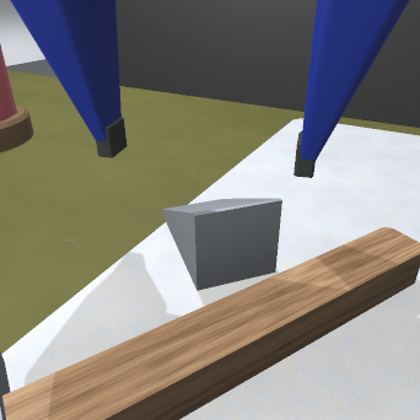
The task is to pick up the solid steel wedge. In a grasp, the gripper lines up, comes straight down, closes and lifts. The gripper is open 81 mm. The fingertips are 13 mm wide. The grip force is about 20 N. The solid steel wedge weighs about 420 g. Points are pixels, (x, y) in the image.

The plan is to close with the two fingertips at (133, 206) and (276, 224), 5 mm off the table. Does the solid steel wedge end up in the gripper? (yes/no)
no
